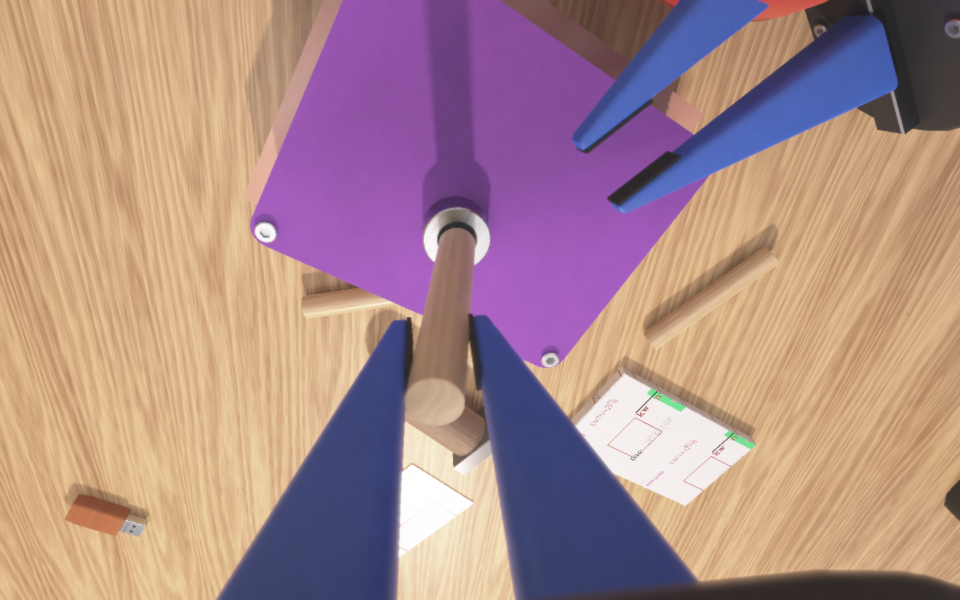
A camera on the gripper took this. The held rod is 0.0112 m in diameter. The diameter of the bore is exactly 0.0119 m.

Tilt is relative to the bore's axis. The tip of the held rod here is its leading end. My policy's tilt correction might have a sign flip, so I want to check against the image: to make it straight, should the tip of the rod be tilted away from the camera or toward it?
The tip should be tilted toward the camera.

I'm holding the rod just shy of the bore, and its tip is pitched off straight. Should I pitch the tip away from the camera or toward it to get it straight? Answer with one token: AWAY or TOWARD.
TOWARD

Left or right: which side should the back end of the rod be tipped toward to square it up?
Right

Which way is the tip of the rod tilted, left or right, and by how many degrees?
Right, 6 degrees
